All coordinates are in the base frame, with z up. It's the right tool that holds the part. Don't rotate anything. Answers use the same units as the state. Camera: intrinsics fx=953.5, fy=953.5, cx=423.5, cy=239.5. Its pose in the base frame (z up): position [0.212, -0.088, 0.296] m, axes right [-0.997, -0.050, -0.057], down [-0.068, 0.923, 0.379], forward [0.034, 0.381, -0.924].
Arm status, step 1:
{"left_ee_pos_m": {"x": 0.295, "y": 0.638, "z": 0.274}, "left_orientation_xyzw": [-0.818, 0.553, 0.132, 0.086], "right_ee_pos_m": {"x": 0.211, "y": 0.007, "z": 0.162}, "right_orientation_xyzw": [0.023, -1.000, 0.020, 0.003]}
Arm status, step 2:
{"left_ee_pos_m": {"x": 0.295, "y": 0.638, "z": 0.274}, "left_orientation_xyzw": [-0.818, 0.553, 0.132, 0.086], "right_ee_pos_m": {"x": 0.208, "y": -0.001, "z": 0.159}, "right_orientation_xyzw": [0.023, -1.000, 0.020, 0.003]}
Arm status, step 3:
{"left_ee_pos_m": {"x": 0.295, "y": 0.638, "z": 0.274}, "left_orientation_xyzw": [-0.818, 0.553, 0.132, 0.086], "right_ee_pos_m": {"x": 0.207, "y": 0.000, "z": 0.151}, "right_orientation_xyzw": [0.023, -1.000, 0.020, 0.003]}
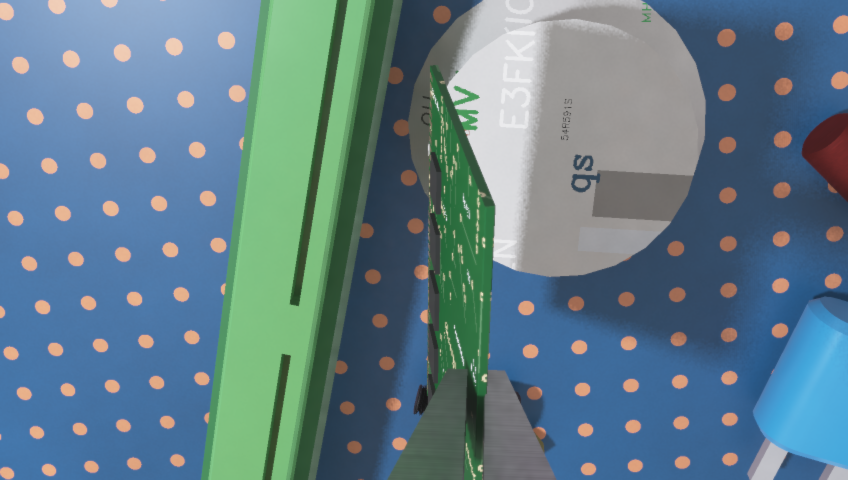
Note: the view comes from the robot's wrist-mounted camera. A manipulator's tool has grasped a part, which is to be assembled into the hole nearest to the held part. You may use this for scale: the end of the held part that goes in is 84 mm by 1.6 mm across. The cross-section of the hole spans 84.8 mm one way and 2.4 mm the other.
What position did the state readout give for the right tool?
{"x": 0.207, "y": 0.000, "z": 0.151}
